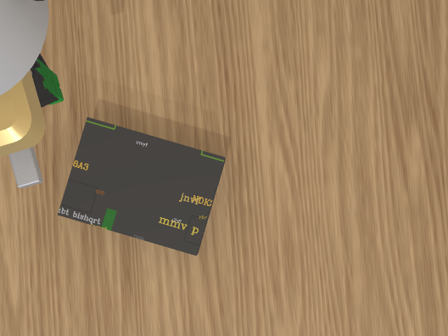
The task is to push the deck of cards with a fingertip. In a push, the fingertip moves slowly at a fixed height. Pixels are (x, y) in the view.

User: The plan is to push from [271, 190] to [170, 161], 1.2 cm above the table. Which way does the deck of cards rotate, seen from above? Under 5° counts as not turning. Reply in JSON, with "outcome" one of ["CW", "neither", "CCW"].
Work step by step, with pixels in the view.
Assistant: In the view, it goes mostly left.
The center of mass is at [143, 186].
The push's line passes above the center of mass.
Pushing left, above the center of mass, turns it counterclockwise.
Answer: {"outcome": "CCW"}
